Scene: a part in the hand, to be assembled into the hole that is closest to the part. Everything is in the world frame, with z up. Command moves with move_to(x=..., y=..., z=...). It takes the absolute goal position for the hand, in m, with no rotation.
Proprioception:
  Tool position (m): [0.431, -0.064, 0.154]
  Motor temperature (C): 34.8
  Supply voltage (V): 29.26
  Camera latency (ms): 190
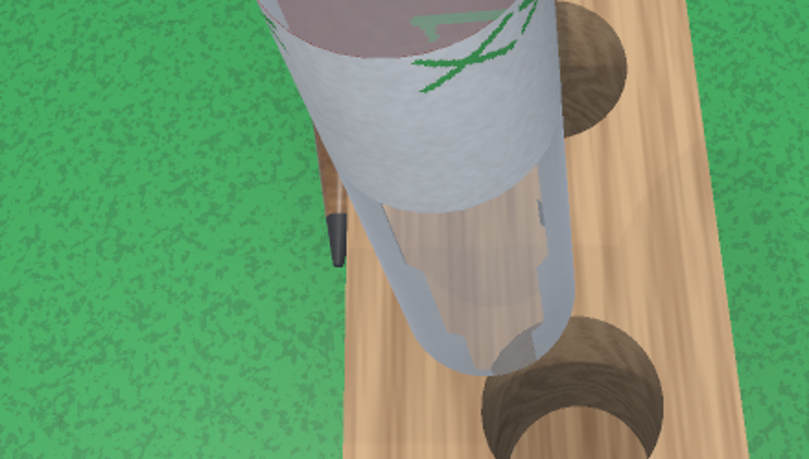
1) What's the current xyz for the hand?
[0.431, -0.064, 0.154]
